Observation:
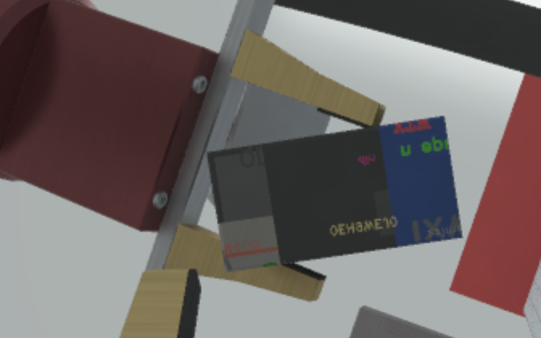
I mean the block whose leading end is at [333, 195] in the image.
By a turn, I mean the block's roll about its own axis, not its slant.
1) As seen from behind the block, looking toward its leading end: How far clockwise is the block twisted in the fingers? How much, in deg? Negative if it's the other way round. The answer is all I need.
+28.3

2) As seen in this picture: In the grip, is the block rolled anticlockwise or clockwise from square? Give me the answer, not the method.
Anticlockwise
